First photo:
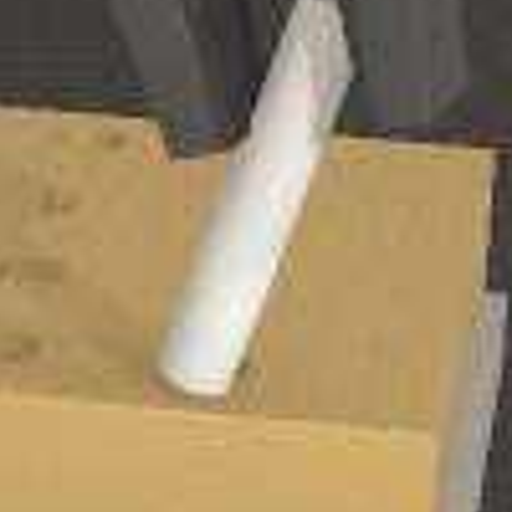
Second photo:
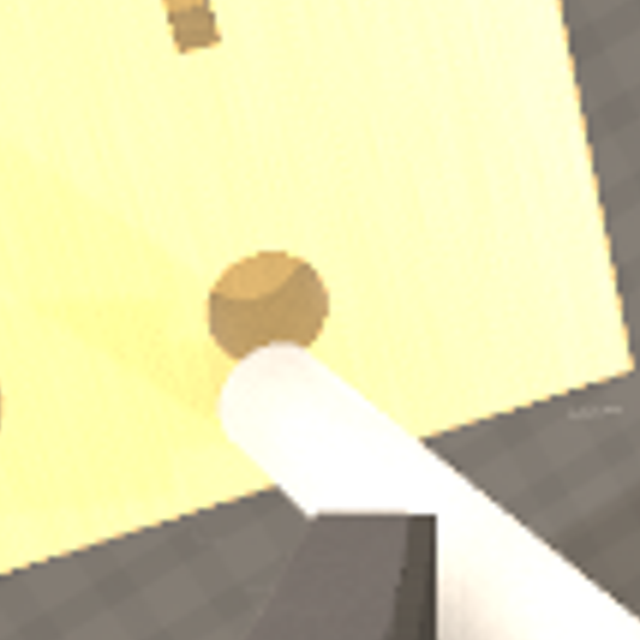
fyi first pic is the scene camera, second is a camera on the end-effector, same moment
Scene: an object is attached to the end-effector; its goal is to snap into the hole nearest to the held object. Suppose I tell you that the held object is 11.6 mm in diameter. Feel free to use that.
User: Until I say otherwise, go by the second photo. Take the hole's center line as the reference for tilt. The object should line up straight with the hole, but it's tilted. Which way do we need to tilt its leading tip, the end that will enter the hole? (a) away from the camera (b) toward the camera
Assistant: a
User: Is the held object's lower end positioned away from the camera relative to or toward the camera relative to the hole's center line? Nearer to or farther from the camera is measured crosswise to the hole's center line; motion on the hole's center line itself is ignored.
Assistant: away
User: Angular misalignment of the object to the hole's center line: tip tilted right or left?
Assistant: left
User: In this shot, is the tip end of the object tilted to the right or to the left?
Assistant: It's tilted to the left.
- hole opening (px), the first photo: [213, 365]
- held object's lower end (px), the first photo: [193, 374]
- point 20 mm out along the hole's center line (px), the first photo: [219, 244]
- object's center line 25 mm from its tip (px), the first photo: [247, 236]
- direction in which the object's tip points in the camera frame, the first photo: [-0.33, 0.86, 0.38]
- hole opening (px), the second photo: [268, 308]
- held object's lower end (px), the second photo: [271, 397]
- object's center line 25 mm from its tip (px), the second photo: [388, 501]
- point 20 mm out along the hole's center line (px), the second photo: [295, 389]
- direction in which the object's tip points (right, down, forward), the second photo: [-0.56, -0.21, 0.80]
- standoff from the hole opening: 1.9 mm
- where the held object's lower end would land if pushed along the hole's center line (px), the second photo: [269, 390]
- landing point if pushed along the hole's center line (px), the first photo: [193, 385]
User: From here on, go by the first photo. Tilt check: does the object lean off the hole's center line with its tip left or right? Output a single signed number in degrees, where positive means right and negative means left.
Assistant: -16
